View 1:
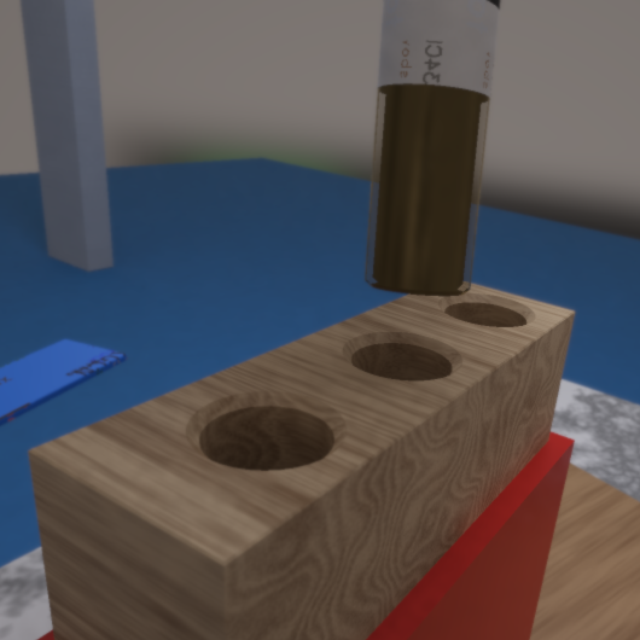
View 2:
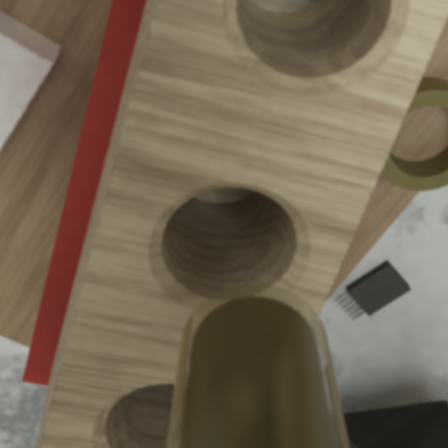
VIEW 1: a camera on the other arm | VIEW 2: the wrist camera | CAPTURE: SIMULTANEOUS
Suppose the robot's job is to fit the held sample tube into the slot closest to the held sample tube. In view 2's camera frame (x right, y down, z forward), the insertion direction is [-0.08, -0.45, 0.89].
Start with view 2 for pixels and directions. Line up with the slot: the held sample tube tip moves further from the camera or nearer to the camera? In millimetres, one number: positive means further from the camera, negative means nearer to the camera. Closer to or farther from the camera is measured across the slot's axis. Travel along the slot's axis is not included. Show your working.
View 2: tip at (254, 346), slot at (230, 252)
View 1: tip at (417, 288), slot at (402, 354)
Let g be the gap along the axis, d the offset away from view 2's camera, and s the offset to the right in view 2
s ≈ 2.2 mm
In view 2 it looks 13.7 mm out along the axis: 0.58 g + 0.81 d - 0.01 s = 13.7
In view 1 it looks 13.4 mm out along the axis: 0.92 g - 0.39 d - 0.06 s = 13.4
Solving: g = 16.8 mm, d = 4.9 mm
Final answer: -4.9
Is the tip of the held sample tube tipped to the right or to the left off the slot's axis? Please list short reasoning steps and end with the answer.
Tip at (254, 346)
10 mm back along its center line: (255, 387)
If it were straight, that would be at (260, 398)
The difference has a component of 3.6 px to the left
At about 7.54 px/mm, that's 3.6 / 7.54 = 0.5 mm
Its tail end leans asin(0.5 / 10) = 3° that way, so its tip points to the right
Final answer: Right
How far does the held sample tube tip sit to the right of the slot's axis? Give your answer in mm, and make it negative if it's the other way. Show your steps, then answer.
Tip at (254, 346), slot at (230, 252)
Gap along the axis ≈ 16.7 mm
Pushed straight in, it lands at (245, 275)
Its miss has a component of 13.3 px to the right
Scale that way ≈ 6.16 px/mm
Offset = 13.3 / 6.16 = 2.2 mm
Final answer: 2.2
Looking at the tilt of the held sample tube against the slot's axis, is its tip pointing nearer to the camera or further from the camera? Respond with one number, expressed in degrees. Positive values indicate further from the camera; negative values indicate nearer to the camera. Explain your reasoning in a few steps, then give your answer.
If it were straight, the held sample tube would be seen about 42° from end-on
It's seen about 32° from end-on
Its tail end leans 42 - 32 = 10° nearer to the camera, so its tip points further from the camera
Final answer: 10
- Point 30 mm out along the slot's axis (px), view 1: (417, 217)
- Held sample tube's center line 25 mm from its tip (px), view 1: (428, 159)
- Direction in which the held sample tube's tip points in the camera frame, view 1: [-0.08, 0.97, 0.21]
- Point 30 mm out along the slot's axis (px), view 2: (242, 391)
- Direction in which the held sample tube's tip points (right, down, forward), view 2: [-0.02, -0.29, 0.96]
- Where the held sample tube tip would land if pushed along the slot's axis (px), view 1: (408, 364)
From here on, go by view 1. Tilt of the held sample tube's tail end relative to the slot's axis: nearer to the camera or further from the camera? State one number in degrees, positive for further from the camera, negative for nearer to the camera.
11
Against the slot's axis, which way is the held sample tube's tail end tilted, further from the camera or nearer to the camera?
Further
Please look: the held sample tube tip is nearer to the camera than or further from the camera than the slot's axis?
Nearer
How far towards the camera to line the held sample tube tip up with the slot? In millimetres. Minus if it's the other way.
-5.1
